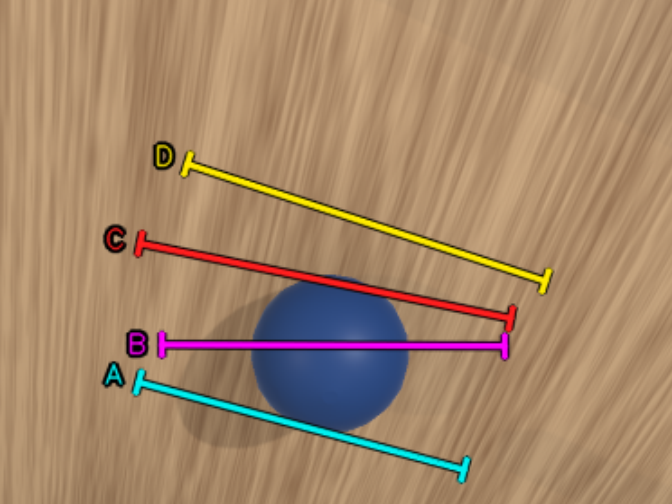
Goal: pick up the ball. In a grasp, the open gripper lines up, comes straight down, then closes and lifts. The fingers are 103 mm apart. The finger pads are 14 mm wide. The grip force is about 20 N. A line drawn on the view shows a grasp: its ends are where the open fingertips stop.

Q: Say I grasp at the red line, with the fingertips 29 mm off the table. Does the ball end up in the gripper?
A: No
